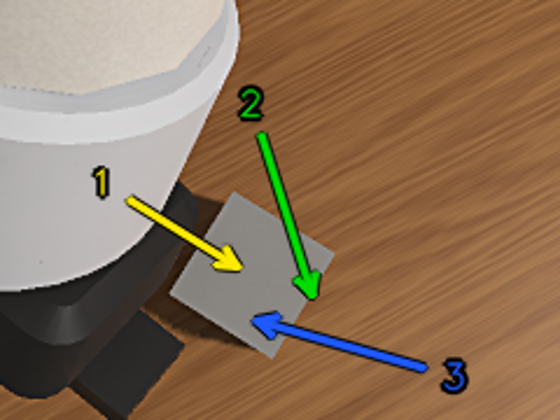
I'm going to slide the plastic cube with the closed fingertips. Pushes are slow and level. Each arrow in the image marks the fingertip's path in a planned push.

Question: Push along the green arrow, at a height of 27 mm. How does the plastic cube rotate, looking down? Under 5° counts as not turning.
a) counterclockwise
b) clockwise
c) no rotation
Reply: b
